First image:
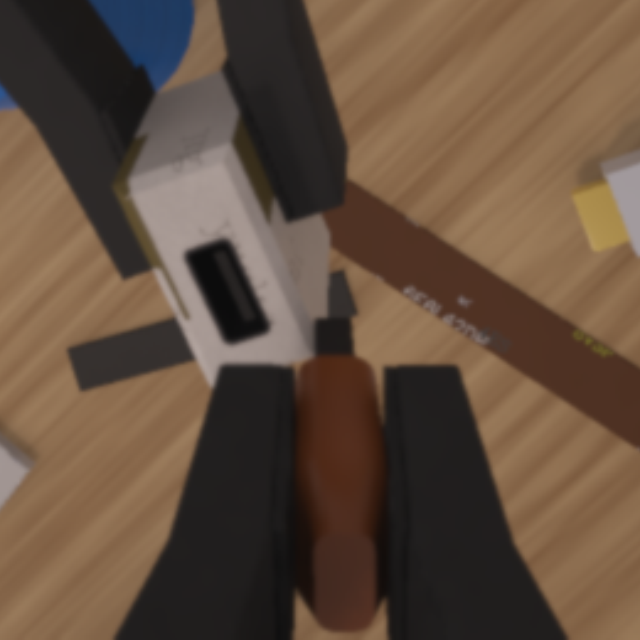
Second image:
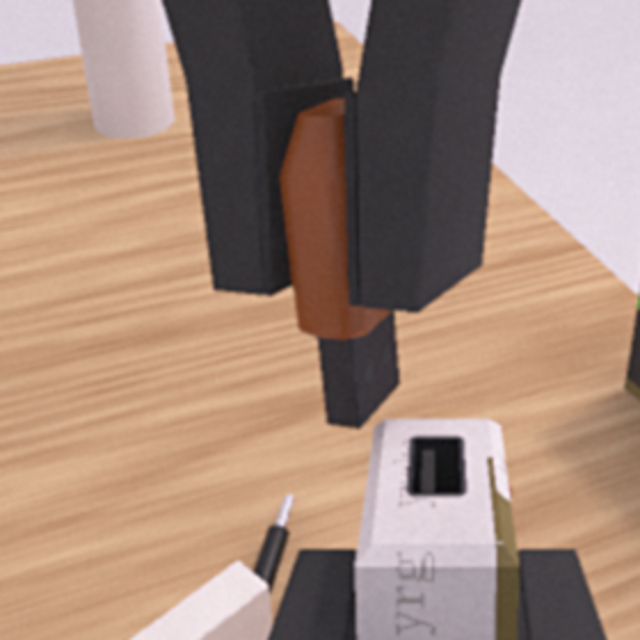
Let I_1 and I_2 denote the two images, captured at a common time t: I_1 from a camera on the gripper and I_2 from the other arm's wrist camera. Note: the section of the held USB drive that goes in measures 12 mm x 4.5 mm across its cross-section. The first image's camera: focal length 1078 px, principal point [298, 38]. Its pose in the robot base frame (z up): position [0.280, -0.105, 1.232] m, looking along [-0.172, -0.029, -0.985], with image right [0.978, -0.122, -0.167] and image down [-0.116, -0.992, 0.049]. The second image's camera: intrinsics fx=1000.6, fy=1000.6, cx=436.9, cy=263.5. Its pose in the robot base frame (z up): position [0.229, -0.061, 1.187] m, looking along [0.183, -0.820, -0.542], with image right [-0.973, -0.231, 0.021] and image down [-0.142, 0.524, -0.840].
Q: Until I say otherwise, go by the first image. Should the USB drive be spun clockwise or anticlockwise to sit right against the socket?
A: anticlockwise
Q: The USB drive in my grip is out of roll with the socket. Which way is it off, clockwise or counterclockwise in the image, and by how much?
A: Clockwise, by 21°.
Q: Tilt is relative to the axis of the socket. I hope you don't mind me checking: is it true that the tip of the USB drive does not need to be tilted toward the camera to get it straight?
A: No
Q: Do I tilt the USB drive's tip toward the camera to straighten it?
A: Yes.
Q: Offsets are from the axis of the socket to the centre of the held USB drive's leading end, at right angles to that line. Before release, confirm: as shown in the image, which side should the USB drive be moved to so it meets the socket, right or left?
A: Left
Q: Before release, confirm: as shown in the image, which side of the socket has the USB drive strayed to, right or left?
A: Right
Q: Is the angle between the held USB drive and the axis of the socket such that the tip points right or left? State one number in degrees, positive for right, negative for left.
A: -2
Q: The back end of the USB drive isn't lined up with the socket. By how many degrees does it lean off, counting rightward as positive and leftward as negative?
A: +2°
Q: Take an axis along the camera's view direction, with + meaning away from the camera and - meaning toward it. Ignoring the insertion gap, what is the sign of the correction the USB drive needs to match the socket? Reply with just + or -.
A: -
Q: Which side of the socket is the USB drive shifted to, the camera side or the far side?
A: The far side, 7.0 mm.
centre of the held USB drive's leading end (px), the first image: [333, 362]
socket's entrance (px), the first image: [227, 292]
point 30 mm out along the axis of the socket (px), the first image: [192, 465]
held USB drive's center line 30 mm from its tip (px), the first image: [342, 537]
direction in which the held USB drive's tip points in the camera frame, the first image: [0.00, -0.24, 0.97]
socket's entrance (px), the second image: [436, 464]
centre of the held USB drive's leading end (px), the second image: [365, 404]
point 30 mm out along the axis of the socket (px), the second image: [436, 192]
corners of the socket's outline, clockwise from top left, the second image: [414, 437], [459, 437], [462, 494], [411, 494]
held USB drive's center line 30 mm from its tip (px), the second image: [341, 159]
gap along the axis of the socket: 1.3 mm
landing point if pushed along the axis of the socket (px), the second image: [365, 415]
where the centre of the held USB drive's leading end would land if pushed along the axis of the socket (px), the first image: [333, 356]
